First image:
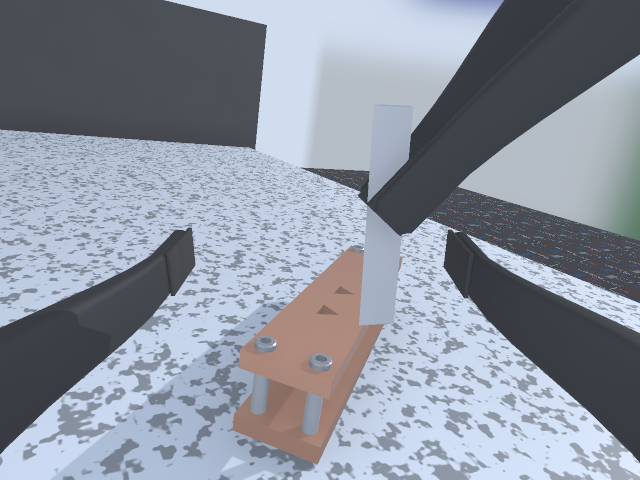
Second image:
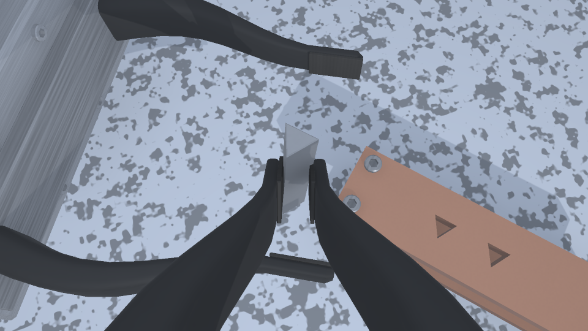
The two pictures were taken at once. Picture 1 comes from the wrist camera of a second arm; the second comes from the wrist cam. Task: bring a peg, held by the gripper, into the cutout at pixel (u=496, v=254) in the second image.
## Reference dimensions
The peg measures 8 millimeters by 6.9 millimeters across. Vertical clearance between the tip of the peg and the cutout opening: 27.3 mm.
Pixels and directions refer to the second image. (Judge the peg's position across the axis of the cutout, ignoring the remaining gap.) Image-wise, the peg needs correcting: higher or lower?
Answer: Lower

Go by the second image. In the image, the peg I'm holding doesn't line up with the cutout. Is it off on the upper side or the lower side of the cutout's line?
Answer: upper

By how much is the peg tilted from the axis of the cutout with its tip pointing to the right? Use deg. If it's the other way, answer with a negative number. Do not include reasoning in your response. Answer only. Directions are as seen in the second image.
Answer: -3

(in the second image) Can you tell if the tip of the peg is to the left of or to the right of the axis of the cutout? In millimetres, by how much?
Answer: Left, 74.6 mm

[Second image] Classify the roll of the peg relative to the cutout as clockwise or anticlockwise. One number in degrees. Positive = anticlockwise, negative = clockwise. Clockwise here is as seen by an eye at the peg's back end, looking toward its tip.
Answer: 2

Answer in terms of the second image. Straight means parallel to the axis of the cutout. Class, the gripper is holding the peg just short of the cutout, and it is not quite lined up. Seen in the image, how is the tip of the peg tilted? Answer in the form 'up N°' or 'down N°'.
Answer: down 5°

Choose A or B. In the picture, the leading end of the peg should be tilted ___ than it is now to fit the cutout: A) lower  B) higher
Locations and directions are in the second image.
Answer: B

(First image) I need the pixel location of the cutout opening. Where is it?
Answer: (342, 291)

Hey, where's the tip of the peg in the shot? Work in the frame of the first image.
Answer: (373, 320)

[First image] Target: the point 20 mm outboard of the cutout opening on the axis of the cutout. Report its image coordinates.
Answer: (350, 245)

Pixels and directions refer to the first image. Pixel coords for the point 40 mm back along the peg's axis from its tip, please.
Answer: (387, 138)

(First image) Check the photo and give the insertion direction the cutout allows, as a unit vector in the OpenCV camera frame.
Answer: [-0.14, 0.94, 0.30]

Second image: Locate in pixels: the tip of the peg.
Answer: (289, 202)

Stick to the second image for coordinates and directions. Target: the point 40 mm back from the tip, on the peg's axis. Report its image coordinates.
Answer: (295, 151)

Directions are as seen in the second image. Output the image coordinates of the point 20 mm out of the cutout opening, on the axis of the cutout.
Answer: (525, 250)

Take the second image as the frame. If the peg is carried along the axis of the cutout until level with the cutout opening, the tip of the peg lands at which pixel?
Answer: (290, 215)

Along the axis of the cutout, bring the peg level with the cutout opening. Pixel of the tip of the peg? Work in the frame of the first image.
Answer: (353, 420)

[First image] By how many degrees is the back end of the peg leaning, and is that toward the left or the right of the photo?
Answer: 6°, toward the left.

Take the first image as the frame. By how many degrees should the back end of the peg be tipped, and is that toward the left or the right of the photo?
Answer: 6°, toward the right.

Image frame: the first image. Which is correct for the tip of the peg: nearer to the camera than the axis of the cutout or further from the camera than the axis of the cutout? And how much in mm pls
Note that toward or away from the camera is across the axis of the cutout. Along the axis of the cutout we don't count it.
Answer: Nearer, 75.3 mm

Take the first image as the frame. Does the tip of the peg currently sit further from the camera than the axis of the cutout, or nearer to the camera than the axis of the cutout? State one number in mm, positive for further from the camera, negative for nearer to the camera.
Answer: -75.3
